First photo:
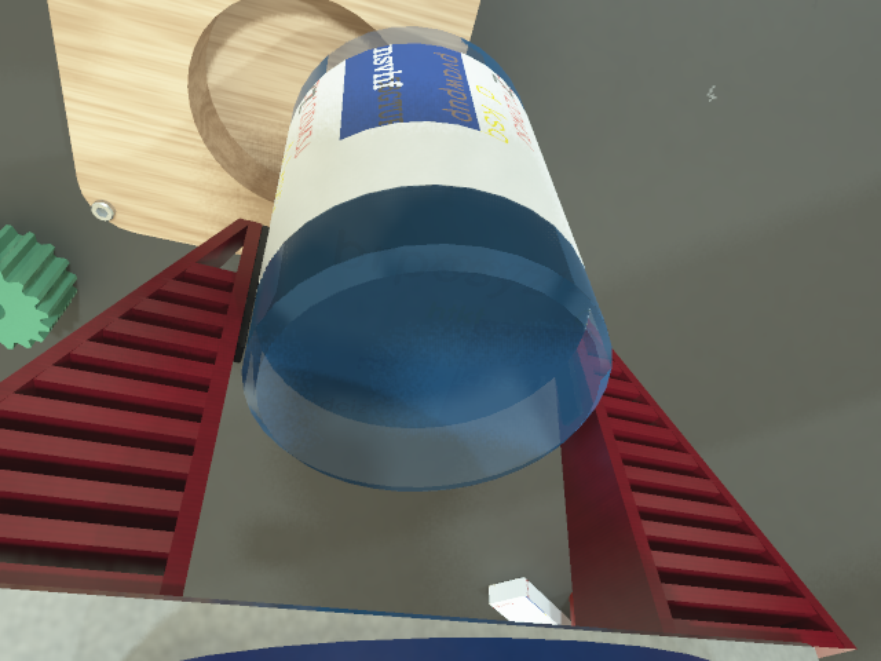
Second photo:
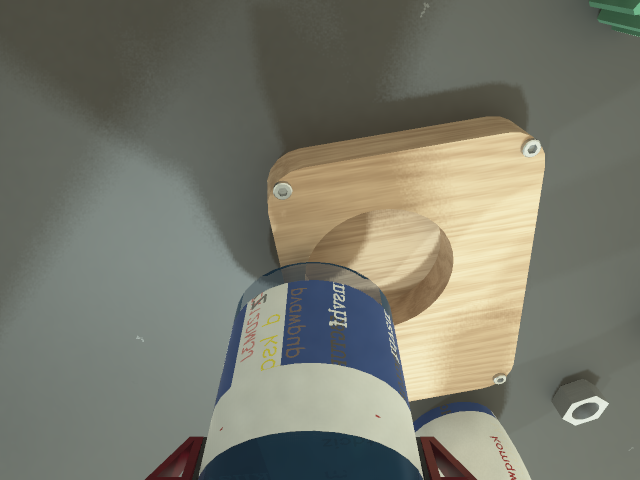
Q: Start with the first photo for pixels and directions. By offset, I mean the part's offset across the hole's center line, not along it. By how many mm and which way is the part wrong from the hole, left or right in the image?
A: 23 mm right
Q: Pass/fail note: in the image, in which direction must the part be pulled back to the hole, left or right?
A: Left
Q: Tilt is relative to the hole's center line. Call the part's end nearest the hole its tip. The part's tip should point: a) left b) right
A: b
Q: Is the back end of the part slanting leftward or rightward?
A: It slants rightward.
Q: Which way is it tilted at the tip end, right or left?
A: left
